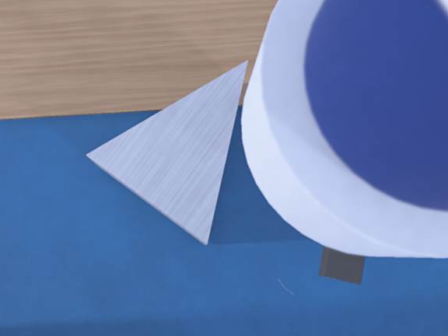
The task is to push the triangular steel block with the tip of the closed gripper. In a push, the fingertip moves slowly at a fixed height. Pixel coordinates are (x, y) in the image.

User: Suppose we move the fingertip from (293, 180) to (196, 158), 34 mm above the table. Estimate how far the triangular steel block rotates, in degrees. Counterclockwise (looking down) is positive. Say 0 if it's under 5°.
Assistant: 0
